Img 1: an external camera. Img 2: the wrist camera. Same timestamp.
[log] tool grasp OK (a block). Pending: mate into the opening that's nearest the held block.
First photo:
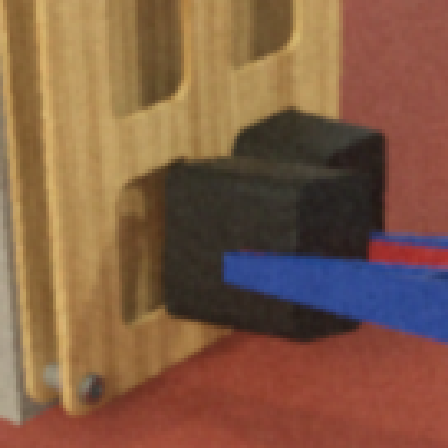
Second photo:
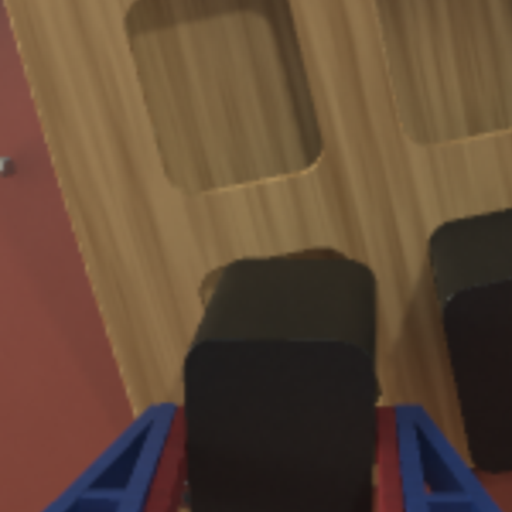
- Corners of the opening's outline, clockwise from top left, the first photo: [114, 187], [193, 150], [197, 293], [122, 334]
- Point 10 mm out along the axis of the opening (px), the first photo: [196, 255]
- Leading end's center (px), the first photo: [202, 236]
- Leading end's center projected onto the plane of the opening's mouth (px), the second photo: [300, 325]
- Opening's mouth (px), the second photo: [292, 346]
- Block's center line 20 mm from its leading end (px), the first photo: [282, 249]

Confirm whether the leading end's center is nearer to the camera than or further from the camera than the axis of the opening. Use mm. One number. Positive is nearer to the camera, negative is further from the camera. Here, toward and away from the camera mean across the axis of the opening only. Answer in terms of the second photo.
3.6
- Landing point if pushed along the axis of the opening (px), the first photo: [163, 224]
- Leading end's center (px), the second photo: [298, 357]
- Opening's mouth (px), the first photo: [157, 242]

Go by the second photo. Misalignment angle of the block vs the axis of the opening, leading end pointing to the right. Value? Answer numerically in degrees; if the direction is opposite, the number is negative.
3

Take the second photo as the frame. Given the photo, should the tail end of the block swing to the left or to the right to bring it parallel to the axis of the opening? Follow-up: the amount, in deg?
3° right

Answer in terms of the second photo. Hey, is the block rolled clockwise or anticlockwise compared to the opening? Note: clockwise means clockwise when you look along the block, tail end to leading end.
Clockwise

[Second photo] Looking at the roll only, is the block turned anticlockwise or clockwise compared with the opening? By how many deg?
12° clockwise
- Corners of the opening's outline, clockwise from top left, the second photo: [193, 271], [345, 241], [387, 415], [243, 441]

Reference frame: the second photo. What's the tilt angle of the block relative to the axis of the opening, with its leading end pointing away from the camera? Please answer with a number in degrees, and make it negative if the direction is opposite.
7

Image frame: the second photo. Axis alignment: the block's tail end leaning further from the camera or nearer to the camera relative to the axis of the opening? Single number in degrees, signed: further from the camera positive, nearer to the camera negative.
-7
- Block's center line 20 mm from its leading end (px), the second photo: [287, 414]

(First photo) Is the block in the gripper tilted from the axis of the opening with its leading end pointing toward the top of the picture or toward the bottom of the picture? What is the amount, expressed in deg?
6° down

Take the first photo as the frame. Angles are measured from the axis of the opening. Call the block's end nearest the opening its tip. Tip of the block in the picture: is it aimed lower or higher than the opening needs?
lower
